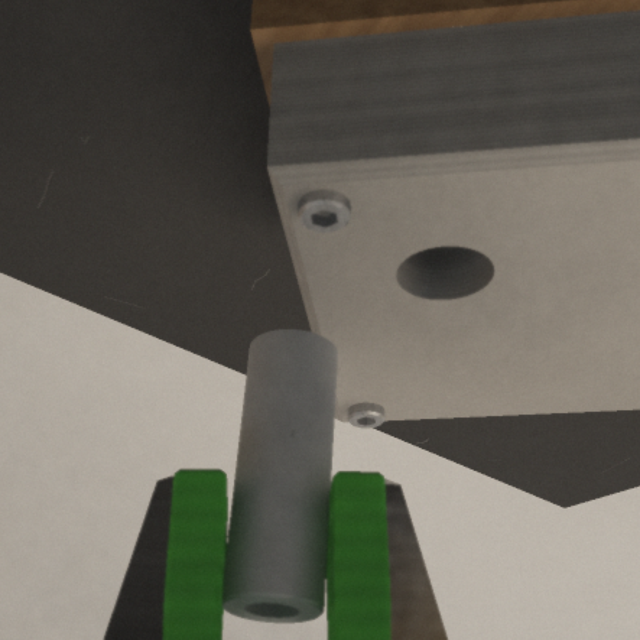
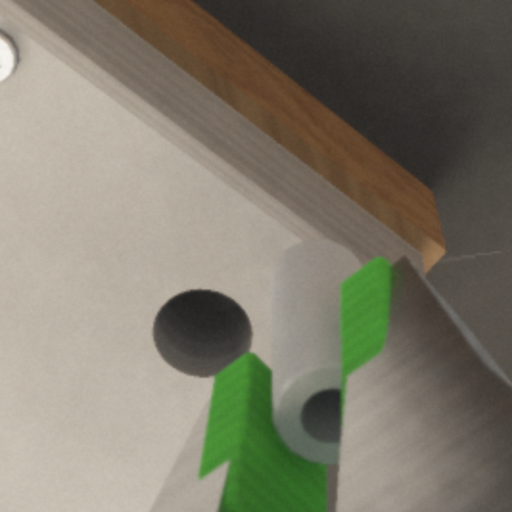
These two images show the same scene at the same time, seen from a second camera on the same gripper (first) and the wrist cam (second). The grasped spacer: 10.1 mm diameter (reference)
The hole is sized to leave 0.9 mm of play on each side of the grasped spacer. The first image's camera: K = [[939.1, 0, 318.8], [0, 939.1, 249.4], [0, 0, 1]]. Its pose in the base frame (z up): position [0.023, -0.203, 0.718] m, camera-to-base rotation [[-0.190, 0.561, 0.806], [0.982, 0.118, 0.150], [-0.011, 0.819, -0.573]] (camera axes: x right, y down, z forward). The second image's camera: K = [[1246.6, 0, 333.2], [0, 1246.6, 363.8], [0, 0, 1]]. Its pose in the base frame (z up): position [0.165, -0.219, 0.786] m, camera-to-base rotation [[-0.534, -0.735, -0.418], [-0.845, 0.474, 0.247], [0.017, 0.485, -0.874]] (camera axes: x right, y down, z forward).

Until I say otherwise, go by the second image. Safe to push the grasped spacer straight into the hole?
No. Swing the grasped spacer's rear end 2° left, pivoting on its leading end. Shift the grasped spacer 12.3 mm left and 13.2 mm farther from the camera. Then slide it straight in.
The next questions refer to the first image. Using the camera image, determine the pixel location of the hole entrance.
[445, 274]
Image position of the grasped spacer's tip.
[293, 351]
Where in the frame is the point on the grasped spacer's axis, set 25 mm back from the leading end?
[275, 574]
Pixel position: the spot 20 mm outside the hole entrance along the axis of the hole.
[457, 426]
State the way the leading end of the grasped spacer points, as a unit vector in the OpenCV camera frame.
[0.06, -0.81, 0.58]
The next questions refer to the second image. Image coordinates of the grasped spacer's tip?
[317, 283]
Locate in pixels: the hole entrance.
[202, 334]
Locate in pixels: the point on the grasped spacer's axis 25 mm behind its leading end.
[329, 396]
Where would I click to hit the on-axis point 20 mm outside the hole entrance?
[188, 422]
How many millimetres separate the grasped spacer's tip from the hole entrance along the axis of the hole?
11.3 mm
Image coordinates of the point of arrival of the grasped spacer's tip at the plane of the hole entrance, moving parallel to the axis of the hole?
[316, 241]
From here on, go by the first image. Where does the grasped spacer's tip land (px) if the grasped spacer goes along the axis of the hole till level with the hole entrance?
[296, 269]
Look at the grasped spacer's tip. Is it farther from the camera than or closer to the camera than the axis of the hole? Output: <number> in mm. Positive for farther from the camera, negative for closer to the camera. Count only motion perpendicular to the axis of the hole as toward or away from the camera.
-1.8
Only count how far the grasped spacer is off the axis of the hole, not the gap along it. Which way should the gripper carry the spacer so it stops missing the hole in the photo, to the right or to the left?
It should carry it to the right.
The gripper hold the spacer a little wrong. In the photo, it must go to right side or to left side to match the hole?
Right side
